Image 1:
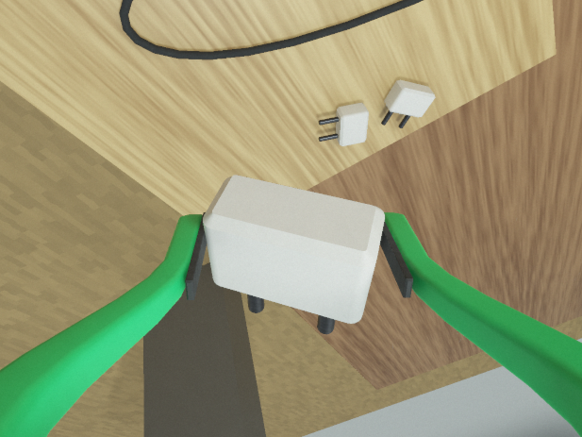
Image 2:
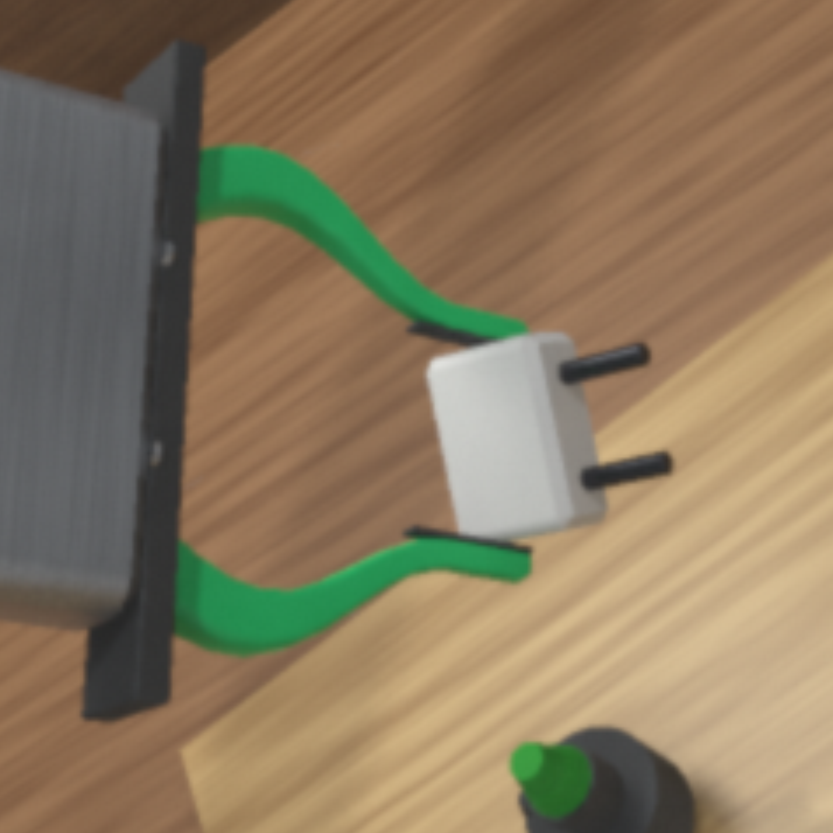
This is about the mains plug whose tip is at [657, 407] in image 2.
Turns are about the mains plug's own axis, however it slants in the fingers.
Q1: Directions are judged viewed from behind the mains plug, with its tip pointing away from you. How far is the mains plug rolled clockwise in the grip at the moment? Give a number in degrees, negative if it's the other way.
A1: +19
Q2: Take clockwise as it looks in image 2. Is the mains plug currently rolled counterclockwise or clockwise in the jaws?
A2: counterclockwise
